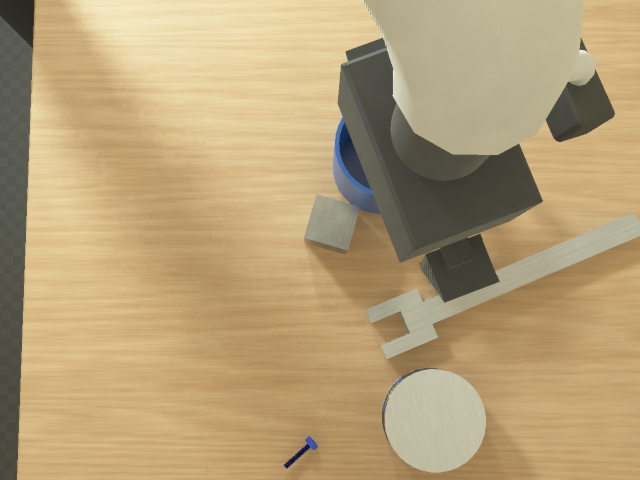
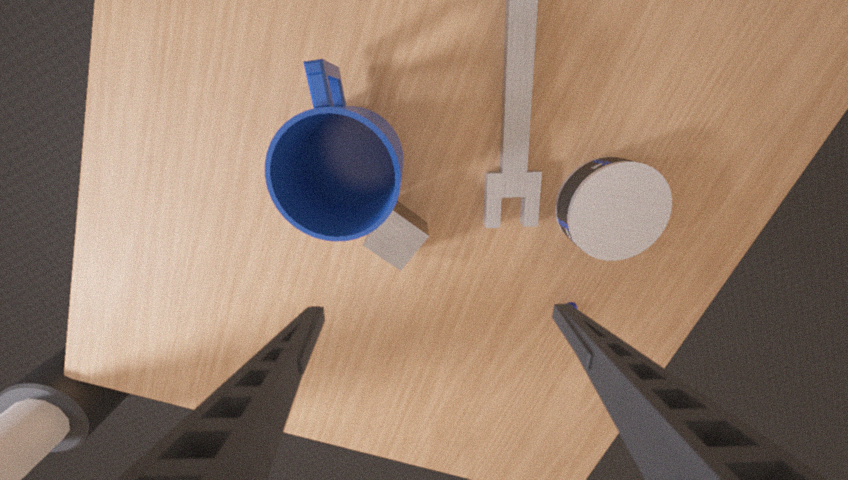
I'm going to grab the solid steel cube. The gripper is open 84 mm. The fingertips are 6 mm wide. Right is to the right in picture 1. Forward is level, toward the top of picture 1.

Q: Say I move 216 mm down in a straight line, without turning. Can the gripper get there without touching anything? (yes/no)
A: no
